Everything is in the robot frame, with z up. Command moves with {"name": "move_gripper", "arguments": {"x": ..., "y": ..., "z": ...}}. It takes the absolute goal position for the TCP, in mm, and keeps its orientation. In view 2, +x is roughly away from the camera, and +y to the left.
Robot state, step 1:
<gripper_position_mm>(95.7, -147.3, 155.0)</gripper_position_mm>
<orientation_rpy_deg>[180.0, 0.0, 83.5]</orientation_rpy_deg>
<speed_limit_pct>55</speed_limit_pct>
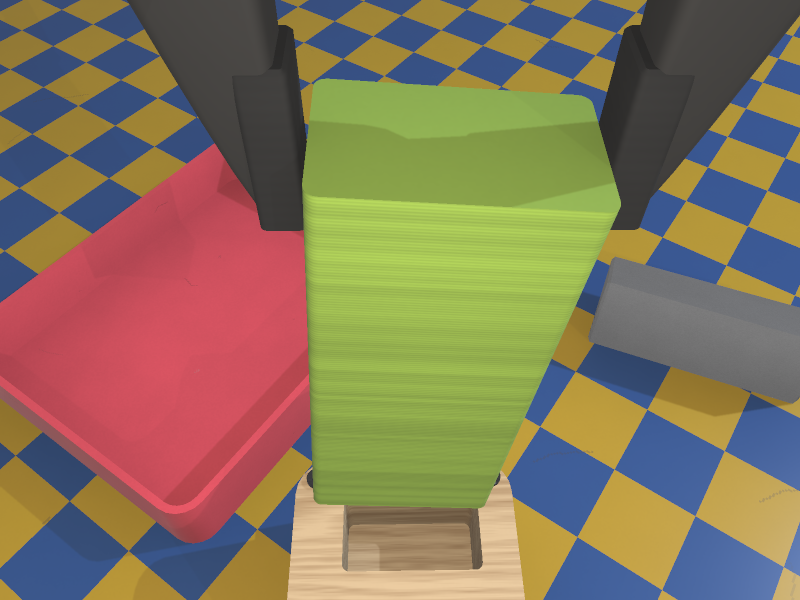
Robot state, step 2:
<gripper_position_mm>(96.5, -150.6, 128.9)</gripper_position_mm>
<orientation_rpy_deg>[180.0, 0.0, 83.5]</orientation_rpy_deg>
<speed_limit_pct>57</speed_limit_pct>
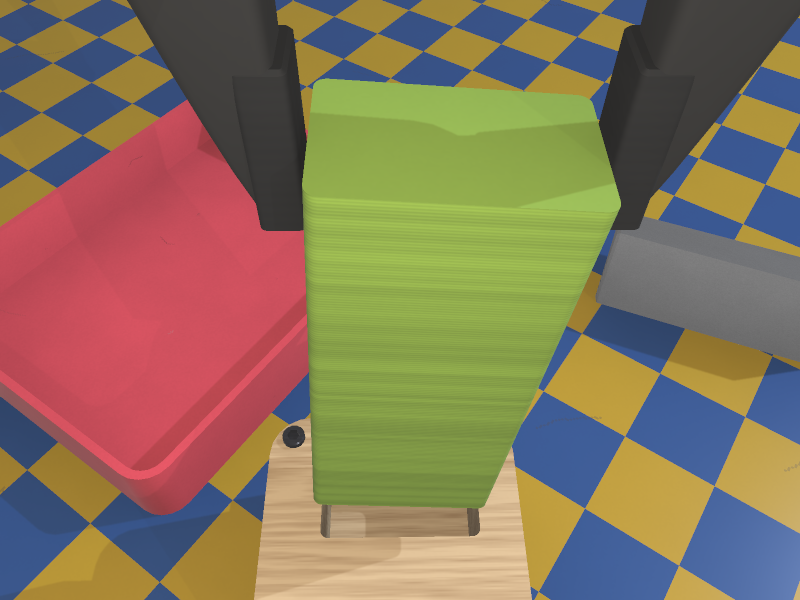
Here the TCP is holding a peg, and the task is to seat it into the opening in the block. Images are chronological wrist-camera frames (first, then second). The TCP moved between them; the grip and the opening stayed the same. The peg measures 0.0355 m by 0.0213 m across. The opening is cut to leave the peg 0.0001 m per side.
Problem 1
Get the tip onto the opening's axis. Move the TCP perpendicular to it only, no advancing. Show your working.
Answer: Now at (96.5, -150.6, 128.9)
Move by (0.1, 0.0, 0.0)
x: 96.5 + 0.1 = 96.6
y: -150.6 + 0.0 = -150.6
z: 128.9 + 0.0 = 128.9
Answer: {"name": "move_gripper", "arguments": {"x": 96.6, "y": -150.6, "z": 128.9}}

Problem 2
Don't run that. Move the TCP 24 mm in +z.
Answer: {"name": "move_gripper", "arguments": {"x": 96.5, "y": -150.6, "z": 152.9}}

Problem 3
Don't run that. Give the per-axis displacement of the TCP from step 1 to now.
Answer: (0.8, -3.3, -26.1)
